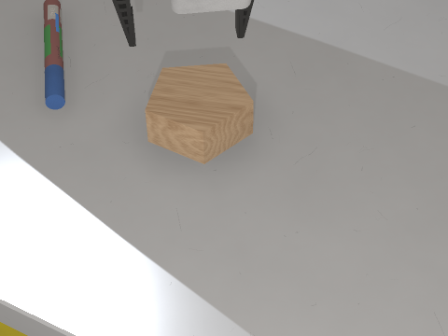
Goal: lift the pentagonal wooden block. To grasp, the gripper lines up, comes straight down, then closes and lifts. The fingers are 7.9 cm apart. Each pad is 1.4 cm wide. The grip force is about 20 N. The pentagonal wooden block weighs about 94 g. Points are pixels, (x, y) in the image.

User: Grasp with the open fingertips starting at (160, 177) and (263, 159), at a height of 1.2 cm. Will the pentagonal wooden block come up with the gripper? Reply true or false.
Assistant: false
